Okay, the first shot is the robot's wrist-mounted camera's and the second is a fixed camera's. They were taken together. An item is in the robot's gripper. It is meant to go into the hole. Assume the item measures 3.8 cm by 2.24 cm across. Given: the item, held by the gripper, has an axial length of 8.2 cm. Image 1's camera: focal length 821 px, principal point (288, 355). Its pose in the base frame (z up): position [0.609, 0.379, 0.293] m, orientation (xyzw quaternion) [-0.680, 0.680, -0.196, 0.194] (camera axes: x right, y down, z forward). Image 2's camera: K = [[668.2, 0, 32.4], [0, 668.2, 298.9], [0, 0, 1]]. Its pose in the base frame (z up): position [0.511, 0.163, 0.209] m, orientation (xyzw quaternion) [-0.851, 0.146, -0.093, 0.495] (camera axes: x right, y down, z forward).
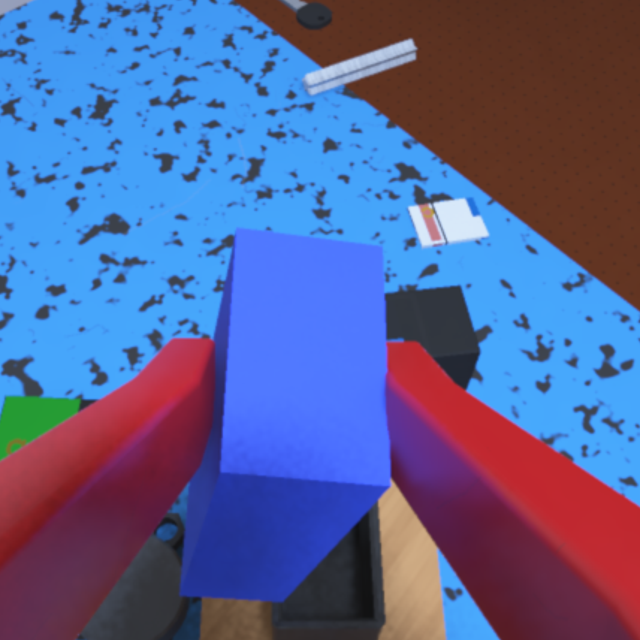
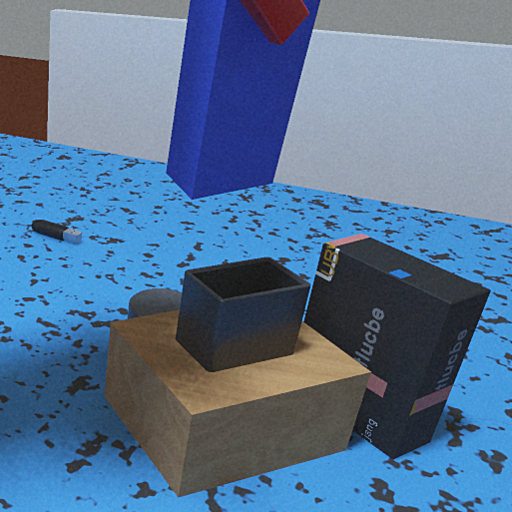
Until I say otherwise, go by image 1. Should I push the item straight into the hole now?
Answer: Not yet. Tilt the item's back end 10° left and 5° farther from the camera, pivoting on its leading end. Shift the item 22.2 mm right and 5.9 mm farther from the camera. Then guide it straight in.

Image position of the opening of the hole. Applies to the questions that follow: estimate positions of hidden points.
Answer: (326, 542)

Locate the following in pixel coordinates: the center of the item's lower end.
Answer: (236, 513)

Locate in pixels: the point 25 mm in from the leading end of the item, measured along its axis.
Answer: (251, 478)

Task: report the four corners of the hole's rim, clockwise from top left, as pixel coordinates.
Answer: (282, 475), (367, 475), (375, 617), (281, 617)

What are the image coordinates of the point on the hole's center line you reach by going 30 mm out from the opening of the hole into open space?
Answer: (331, 500)

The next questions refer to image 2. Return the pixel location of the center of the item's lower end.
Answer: (218, 178)

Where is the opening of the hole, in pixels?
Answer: (247, 277)

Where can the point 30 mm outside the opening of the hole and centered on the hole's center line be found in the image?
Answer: (259, 211)

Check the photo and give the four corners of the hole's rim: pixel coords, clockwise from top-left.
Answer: (191, 271), (268, 259), (303, 282), (223, 297)

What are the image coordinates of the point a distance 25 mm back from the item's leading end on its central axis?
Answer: (229, 123)

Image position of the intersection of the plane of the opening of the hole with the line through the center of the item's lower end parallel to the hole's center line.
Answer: (206, 257)

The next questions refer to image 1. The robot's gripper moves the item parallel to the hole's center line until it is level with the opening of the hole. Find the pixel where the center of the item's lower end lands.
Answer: (243, 564)
